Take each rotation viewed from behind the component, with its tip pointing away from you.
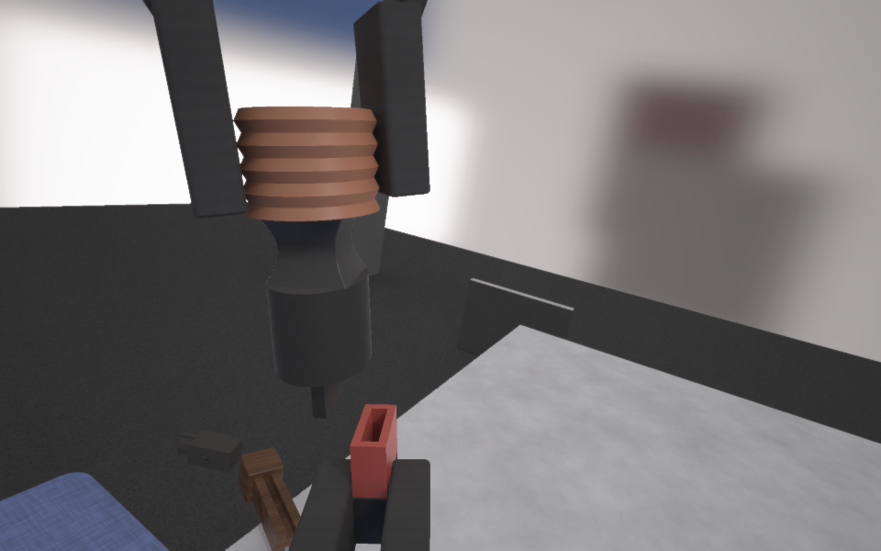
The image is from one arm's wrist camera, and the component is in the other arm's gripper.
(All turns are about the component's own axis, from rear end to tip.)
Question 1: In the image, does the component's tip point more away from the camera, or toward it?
Away
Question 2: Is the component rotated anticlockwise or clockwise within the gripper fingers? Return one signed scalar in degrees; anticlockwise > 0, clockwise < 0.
-29
